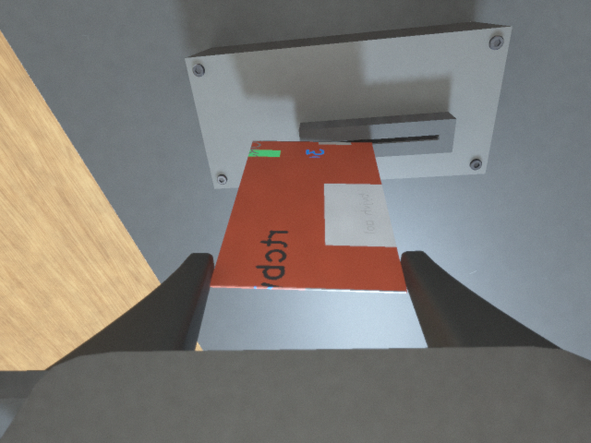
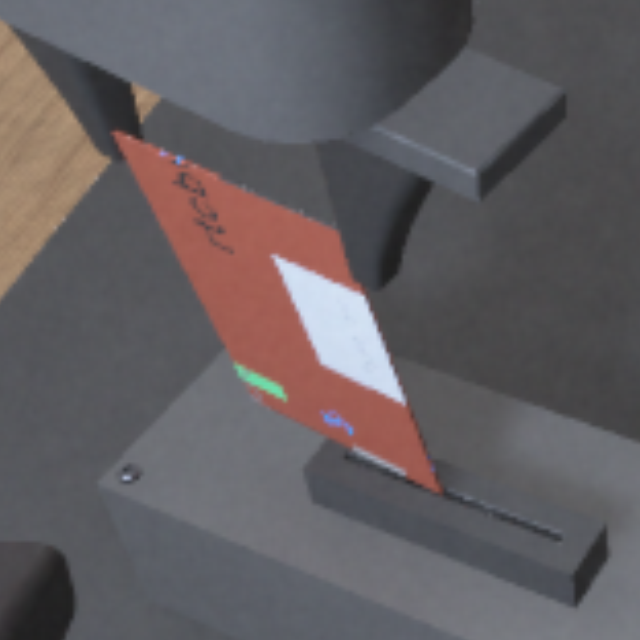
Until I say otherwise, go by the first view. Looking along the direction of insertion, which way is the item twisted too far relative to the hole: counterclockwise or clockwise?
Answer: clockwise

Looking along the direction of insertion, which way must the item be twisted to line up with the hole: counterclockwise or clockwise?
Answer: counterclockwise

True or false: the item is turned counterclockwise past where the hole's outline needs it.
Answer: False

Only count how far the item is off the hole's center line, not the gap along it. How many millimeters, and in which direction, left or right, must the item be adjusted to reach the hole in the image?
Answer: 28.3 mm, right

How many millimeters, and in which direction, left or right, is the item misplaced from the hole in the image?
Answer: 28.3 mm, left

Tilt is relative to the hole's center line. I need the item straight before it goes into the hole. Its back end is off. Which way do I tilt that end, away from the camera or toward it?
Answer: Toward the camera.

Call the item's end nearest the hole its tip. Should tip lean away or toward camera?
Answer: away

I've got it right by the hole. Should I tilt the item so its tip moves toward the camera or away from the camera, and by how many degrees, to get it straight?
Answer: Tip away from the camera, 8.8°
